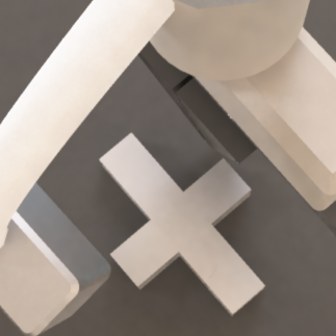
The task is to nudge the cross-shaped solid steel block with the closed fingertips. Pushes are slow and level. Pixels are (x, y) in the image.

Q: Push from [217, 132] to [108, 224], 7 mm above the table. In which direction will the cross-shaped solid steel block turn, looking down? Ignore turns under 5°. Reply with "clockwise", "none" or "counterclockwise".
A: counterclockwise
